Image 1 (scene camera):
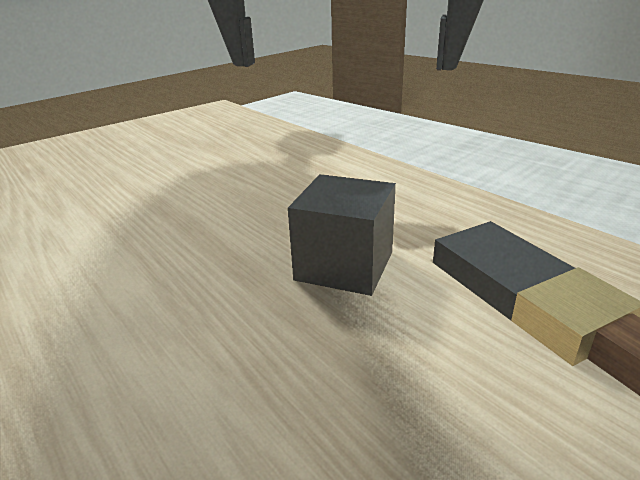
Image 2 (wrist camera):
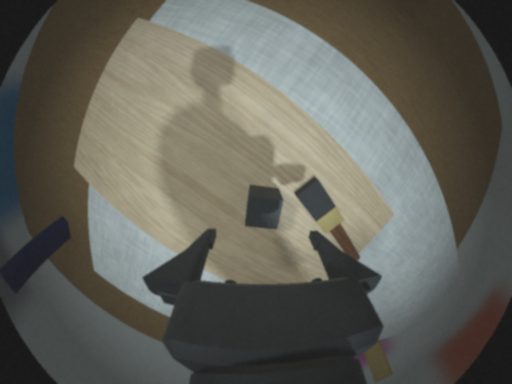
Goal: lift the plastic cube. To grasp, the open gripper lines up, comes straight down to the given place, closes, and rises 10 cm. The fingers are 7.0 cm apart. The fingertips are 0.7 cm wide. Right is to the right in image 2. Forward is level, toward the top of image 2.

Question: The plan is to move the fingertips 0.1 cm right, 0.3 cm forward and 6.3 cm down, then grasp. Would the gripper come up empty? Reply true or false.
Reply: false
